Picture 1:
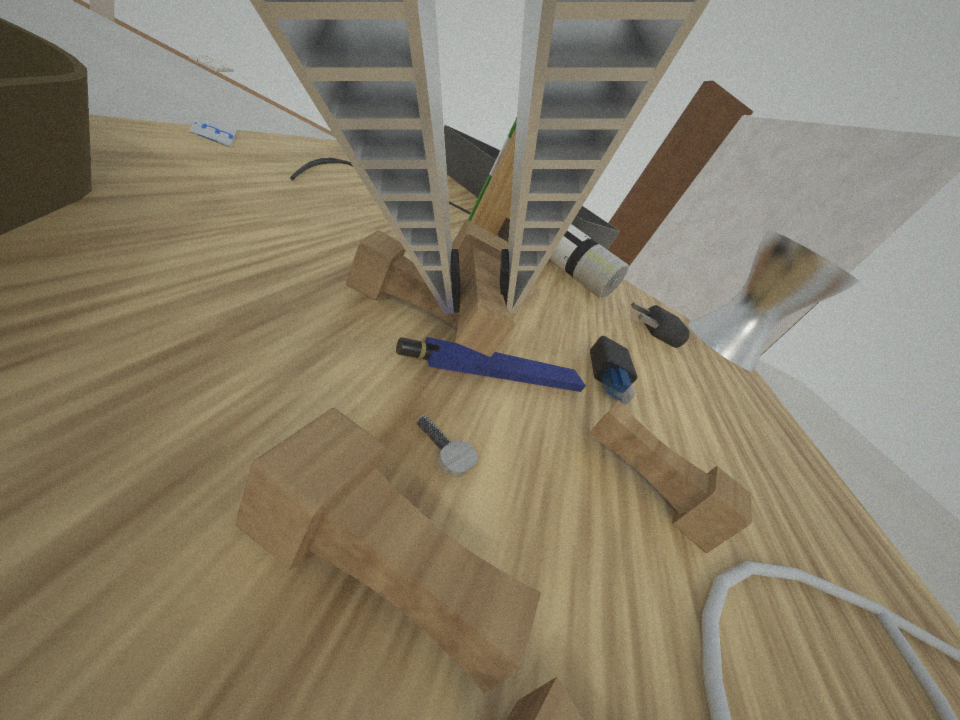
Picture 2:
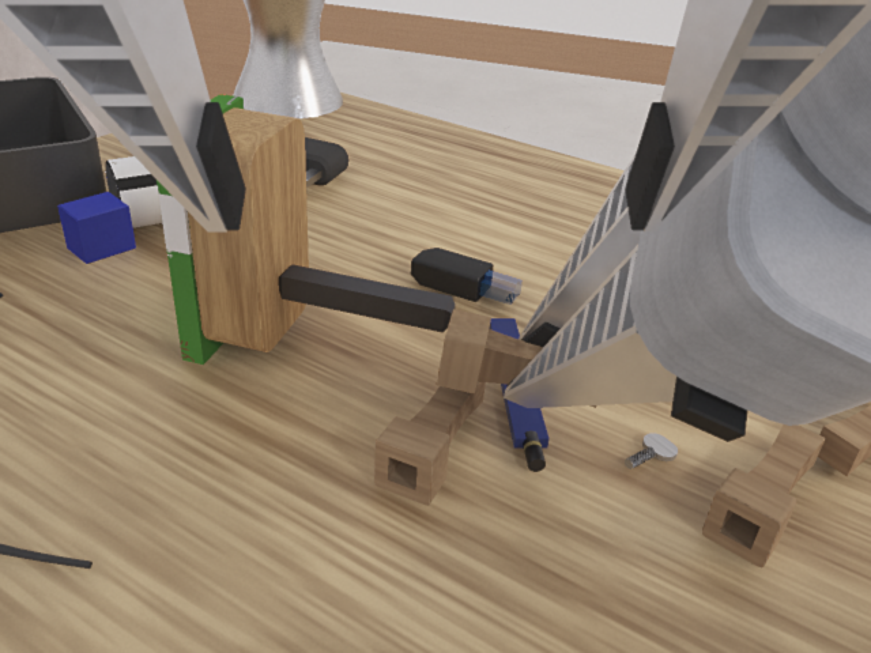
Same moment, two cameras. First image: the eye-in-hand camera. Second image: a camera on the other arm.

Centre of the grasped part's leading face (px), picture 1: (475, 252)
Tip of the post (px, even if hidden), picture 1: (519, 273)
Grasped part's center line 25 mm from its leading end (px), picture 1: (479, 285)
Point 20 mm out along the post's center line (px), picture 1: (524, 294)
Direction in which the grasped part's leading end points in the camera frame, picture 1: [-0.06, -0.66, 0.75]
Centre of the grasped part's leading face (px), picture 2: (444, 346)
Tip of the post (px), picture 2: (452, 315)
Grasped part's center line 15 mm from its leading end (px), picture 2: (489, 356)
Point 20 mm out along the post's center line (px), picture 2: (508, 327)
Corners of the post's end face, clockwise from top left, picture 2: (455, 304), (454, 318), (450, 326), (451, 312)
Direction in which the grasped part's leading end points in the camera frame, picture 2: [-0.98, -0.21, 0.06]
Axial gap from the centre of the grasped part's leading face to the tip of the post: 3 mm
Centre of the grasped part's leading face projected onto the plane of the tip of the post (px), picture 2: (437, 345)
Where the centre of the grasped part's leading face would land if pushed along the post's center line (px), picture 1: (475, 250)

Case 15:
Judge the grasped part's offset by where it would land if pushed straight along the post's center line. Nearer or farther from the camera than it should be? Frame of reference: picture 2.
nearer

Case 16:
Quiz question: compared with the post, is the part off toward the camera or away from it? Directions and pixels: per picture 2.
Toward it

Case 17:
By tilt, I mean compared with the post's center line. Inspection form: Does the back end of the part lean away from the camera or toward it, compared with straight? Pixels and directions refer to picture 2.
The back end leans 8° away from the camera.

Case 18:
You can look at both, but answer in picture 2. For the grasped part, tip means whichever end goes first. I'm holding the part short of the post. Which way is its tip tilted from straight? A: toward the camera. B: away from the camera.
A

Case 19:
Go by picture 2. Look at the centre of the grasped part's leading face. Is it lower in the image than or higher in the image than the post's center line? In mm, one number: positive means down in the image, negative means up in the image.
11

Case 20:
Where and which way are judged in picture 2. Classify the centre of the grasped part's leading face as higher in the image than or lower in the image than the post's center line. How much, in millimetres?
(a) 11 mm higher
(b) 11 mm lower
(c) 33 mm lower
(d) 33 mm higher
b

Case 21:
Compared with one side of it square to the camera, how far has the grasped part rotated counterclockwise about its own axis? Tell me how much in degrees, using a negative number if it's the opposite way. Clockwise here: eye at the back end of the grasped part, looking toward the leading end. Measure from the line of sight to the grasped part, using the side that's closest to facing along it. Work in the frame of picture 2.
32

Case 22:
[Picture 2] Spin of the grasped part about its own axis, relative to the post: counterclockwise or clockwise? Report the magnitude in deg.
3° clockwise

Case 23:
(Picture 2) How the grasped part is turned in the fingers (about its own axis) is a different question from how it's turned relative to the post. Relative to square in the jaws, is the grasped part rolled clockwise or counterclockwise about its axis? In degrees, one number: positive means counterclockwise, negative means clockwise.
-31

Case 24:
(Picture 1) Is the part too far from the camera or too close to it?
Too close to the camera, by 12 mm.

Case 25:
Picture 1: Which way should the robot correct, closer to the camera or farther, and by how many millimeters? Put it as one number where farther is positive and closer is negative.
+12 mm
